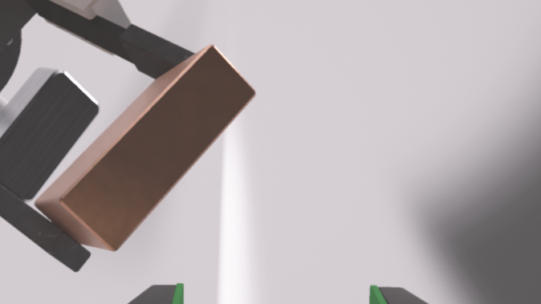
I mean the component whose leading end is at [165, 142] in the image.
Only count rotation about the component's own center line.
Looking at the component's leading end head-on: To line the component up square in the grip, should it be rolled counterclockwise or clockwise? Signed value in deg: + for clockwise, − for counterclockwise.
-5
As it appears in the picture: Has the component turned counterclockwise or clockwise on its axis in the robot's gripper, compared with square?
clockwise
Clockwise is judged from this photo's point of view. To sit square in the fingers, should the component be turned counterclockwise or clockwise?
counterclockwise
